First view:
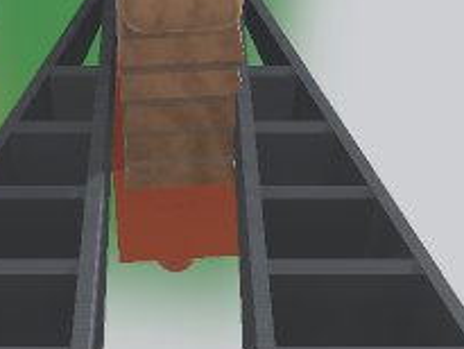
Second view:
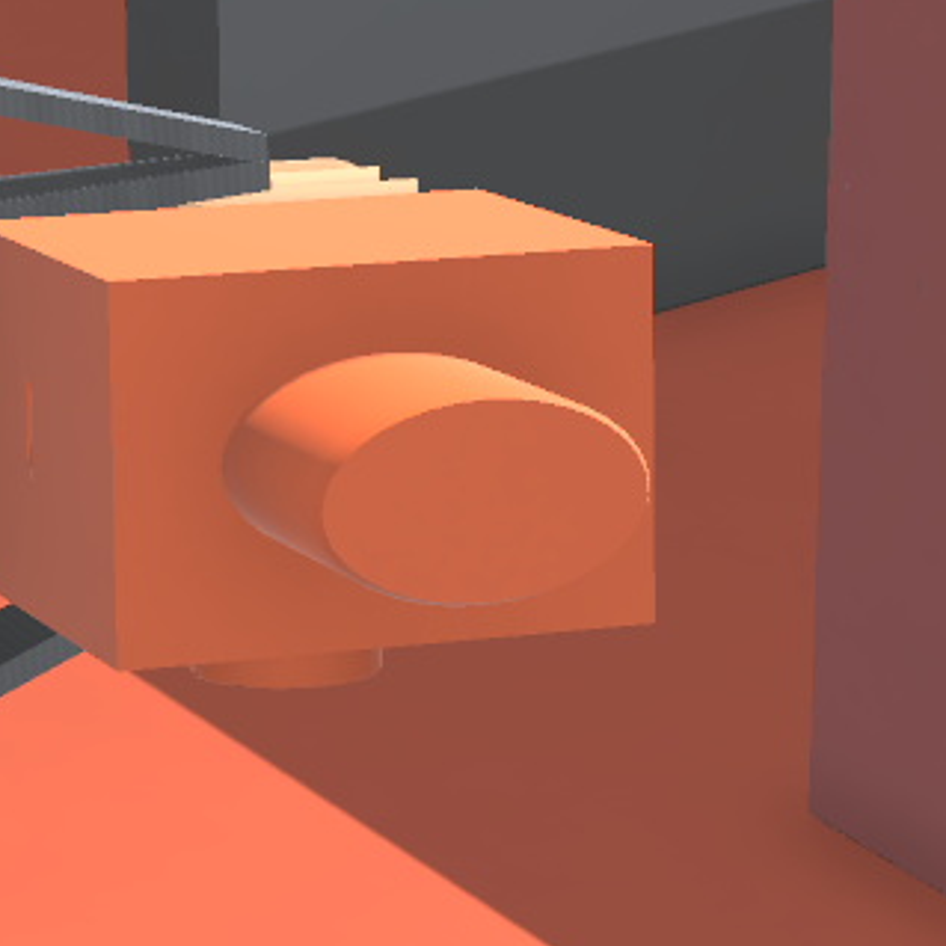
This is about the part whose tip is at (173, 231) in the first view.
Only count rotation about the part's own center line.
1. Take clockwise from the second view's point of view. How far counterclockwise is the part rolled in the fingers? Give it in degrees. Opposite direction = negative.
-4
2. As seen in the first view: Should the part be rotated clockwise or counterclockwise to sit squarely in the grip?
Clockwise
